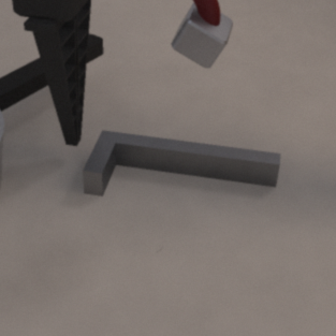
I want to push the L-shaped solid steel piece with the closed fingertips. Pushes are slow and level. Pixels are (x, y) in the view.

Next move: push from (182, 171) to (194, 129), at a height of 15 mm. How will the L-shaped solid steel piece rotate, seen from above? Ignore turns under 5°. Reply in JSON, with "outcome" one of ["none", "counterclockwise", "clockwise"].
{"outcome": "counterclockwise"}
